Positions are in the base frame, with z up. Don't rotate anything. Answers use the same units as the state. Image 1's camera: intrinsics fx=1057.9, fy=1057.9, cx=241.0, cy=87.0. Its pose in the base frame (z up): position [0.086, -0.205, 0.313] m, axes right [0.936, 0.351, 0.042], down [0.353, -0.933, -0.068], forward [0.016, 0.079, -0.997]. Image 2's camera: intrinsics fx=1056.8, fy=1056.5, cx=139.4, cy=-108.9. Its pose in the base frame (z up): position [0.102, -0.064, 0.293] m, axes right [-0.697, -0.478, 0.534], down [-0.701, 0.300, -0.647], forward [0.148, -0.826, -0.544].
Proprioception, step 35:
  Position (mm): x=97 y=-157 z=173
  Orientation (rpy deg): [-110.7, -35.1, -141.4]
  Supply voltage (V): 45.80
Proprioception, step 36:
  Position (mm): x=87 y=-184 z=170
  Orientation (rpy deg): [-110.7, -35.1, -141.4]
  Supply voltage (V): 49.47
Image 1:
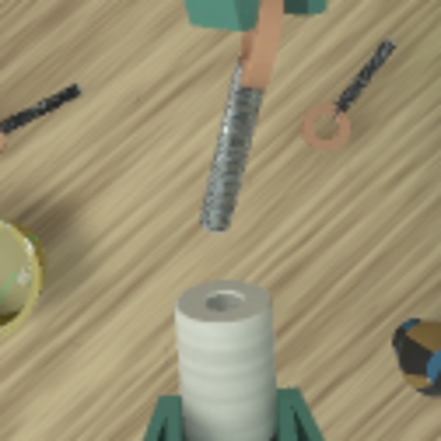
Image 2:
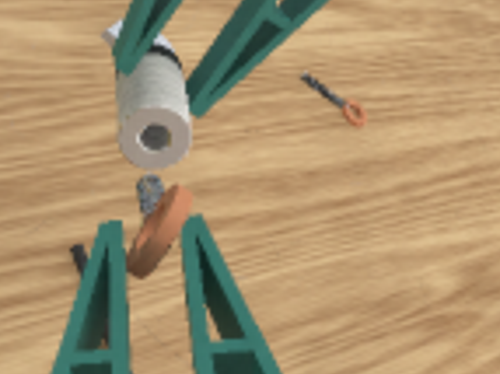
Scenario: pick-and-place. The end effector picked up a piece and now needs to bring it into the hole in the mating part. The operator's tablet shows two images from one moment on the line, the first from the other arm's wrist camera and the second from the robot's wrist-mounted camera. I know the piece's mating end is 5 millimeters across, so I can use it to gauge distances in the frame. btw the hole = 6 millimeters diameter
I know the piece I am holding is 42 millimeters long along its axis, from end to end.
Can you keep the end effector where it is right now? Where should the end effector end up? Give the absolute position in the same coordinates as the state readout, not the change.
x=87 y=-184 z=170
